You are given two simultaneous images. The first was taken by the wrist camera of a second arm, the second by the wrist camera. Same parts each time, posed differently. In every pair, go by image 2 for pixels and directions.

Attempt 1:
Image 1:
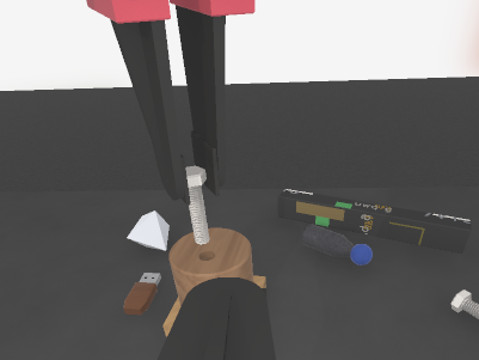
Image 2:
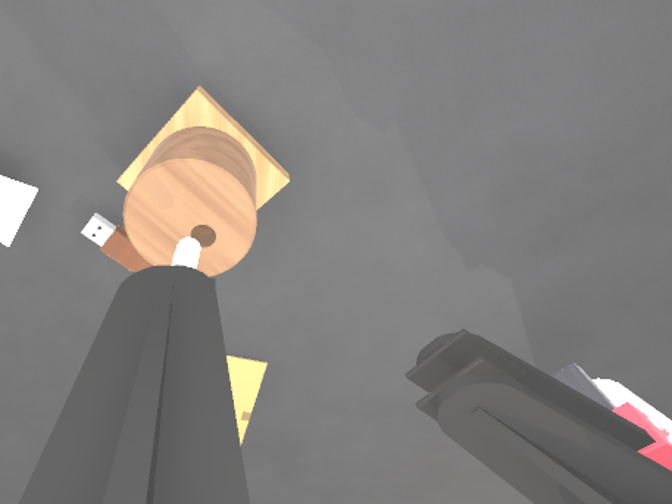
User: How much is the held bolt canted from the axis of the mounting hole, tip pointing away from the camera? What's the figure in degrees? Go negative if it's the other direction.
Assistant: 0

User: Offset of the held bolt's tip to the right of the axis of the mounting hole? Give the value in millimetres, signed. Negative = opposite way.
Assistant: -3.8

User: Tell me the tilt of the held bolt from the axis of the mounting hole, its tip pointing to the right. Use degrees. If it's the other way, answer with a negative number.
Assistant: 0

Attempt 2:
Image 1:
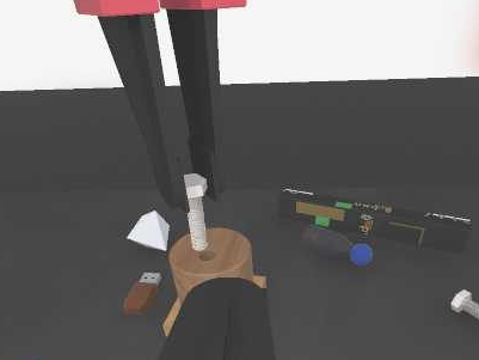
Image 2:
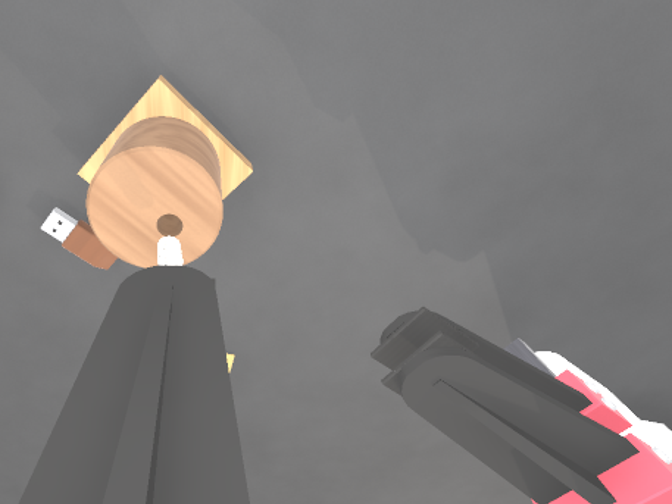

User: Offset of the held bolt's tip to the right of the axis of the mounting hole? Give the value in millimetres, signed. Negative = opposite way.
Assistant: +0.8

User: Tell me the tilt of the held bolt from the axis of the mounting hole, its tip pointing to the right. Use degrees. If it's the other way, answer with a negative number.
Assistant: -8

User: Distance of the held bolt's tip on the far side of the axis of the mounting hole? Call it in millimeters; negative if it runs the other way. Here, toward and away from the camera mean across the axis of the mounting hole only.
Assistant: +3.1

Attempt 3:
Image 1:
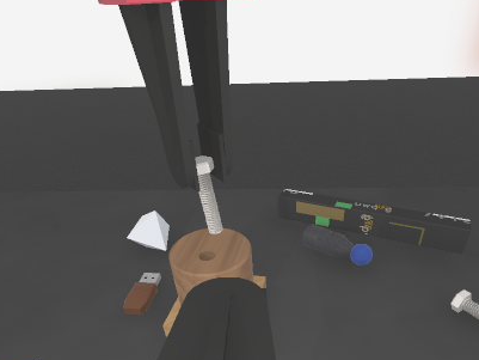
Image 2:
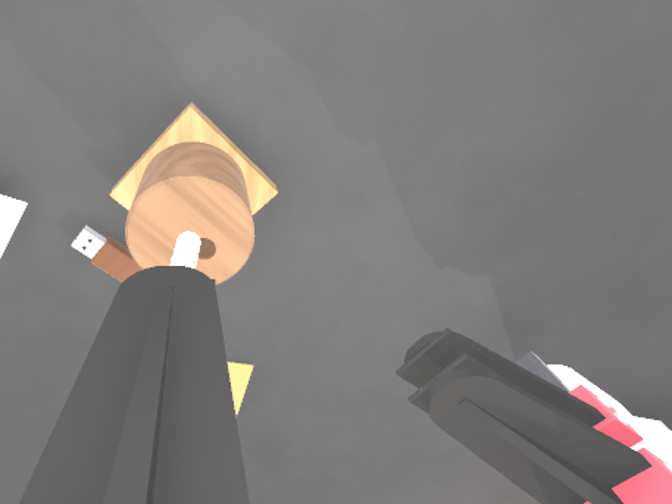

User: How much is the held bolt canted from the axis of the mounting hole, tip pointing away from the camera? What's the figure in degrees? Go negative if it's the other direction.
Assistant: -4

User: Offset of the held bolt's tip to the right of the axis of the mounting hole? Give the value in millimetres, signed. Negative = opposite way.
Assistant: -5.2

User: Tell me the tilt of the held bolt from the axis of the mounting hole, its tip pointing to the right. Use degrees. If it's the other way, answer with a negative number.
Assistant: +5

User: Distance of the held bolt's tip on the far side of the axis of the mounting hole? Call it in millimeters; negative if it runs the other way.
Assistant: -9.2

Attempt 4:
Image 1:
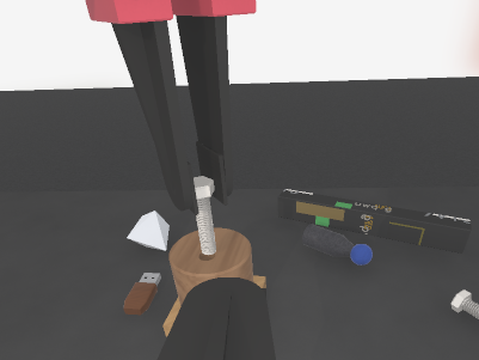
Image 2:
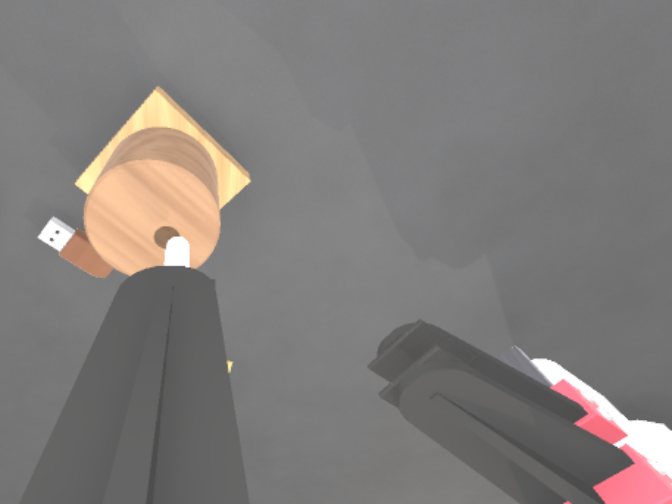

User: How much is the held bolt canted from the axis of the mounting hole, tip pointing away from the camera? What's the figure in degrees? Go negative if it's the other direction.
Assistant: 0

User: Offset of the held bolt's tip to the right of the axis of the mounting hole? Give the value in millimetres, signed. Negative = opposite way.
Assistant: +4.1

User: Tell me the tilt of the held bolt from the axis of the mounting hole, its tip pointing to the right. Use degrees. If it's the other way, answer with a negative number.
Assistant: -1

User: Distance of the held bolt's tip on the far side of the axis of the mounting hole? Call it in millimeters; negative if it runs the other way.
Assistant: -0.7
